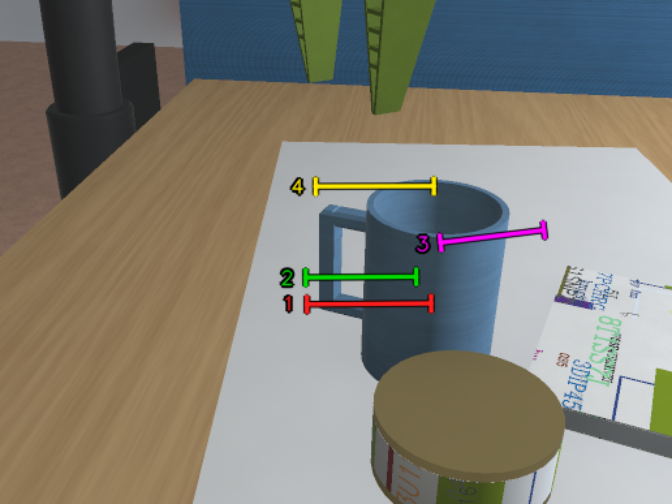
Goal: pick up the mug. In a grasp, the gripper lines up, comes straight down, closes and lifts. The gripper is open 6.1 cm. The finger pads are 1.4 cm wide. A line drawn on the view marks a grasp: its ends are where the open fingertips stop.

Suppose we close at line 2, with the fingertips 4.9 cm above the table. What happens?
It's held firmly, and lifts cleanly.
